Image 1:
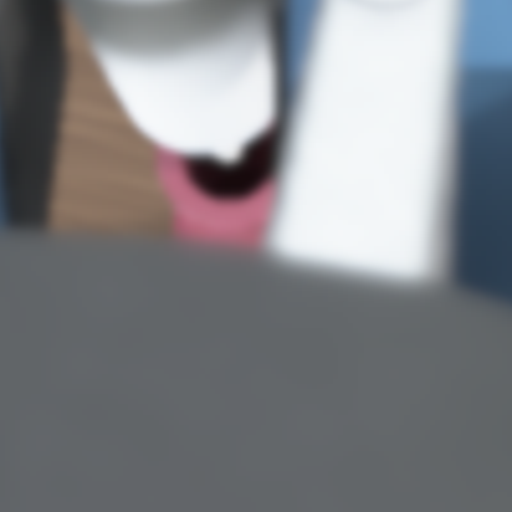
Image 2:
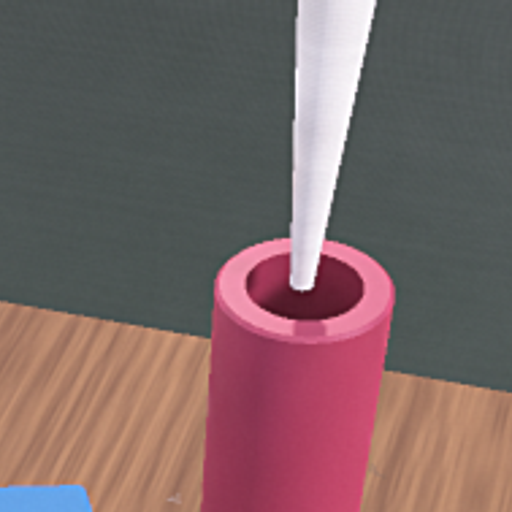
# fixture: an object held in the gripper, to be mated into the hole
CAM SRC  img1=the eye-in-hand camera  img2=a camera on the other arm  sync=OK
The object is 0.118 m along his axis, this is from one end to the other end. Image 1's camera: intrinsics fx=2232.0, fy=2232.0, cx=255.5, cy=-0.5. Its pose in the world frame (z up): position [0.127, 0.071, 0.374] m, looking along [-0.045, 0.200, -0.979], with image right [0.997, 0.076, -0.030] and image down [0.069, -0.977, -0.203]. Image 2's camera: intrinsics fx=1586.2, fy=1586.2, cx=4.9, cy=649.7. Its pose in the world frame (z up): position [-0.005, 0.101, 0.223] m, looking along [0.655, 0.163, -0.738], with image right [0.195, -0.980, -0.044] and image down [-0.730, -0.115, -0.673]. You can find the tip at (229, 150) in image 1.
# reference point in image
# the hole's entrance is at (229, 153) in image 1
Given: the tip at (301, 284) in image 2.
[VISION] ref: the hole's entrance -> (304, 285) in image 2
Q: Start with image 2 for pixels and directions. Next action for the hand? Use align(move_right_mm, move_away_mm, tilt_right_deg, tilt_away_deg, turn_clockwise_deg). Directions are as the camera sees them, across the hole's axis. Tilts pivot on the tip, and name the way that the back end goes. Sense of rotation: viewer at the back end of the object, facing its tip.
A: align(0.3, 0.0, -1, 0, 0)
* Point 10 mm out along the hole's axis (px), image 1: (225, 140)
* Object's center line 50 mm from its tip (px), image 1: (204, 74)
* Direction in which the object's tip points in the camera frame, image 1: [0.03, 0.19, 0.98]
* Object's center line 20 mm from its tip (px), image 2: (328, 68)
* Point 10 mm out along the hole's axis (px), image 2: (316, 184)
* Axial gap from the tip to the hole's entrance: 0.2 mm
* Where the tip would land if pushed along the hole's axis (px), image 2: (301, 285)
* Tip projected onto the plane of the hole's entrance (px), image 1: (229, 151)
